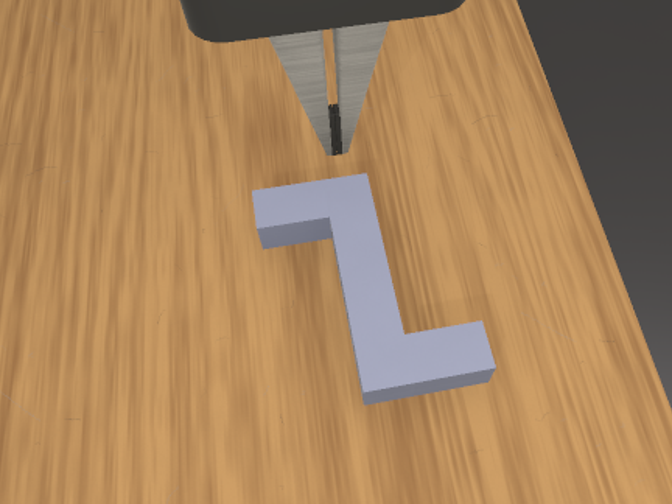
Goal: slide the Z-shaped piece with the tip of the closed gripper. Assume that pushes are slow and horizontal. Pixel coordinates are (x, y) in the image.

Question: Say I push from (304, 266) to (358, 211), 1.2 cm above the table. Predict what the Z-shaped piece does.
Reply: It slides, and turns clockwise by about 15° (seen from above).
